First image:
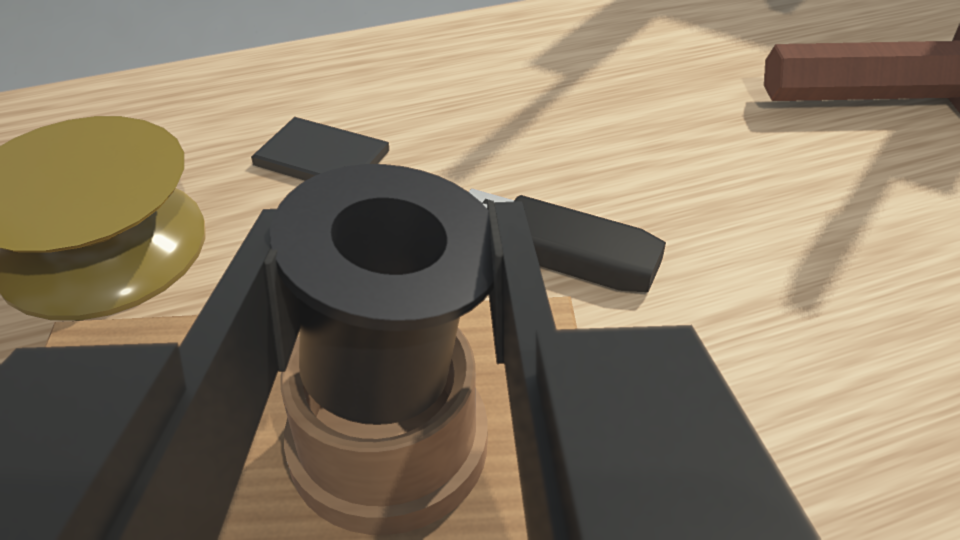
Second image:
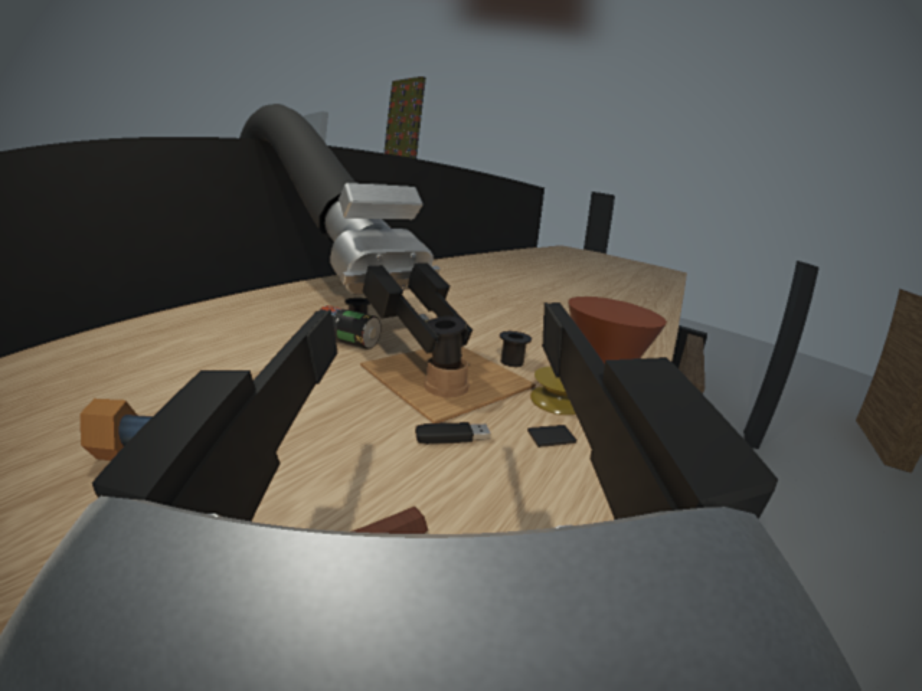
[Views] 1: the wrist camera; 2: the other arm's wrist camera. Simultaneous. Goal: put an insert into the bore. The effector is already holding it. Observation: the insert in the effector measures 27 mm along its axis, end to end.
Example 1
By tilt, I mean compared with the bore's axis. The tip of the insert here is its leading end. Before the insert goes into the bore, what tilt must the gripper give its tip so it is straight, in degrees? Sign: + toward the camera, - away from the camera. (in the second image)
+6°

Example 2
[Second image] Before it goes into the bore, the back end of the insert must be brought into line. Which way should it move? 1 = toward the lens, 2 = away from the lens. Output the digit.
2

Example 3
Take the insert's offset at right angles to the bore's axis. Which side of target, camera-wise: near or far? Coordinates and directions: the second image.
Far.
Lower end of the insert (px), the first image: (374, 363)
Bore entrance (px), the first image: (378, 368)
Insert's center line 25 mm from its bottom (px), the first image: (388, 246)
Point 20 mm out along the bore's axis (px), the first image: (366, 280)
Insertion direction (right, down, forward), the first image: [0.00, 0.72, 0.69]
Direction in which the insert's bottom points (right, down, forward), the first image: [-0.16, 0.72, 0.68]
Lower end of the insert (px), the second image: (447, 356)
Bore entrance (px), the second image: (448, 362)
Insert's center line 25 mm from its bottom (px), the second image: (445, 327)
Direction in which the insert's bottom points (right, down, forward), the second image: [0.02, 0.90, 0.44]
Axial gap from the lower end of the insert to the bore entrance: 3.8 mm
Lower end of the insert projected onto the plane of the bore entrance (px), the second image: (446, 361)
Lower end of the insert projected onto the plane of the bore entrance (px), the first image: (376, 378)

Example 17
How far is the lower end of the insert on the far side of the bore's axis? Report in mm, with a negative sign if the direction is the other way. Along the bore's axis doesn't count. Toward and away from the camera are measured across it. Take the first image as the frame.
-2.2

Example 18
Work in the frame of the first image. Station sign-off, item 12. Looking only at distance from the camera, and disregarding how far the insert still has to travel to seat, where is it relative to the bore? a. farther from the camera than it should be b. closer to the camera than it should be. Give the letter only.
b
